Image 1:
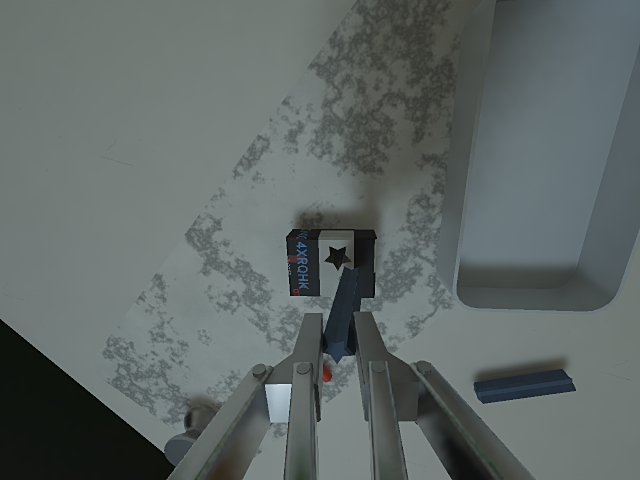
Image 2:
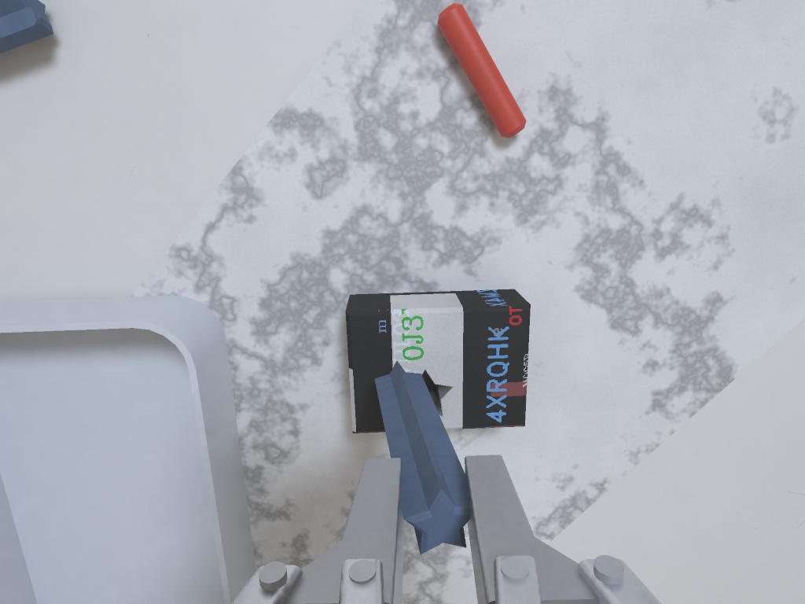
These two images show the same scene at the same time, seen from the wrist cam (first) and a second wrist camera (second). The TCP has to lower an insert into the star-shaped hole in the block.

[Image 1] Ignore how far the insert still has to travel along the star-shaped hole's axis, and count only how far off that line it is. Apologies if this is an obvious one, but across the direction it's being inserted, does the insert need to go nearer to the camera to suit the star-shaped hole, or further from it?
nearer
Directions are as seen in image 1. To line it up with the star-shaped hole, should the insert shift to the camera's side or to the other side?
the camera's side
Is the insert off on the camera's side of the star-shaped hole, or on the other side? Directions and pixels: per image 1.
the other side
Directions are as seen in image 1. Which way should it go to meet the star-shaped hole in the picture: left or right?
Left
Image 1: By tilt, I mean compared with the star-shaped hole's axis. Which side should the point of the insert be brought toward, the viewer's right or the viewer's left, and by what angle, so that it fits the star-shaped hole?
The viewer's left, 6°
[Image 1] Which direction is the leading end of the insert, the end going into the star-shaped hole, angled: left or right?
right
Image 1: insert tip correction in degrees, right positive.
-6
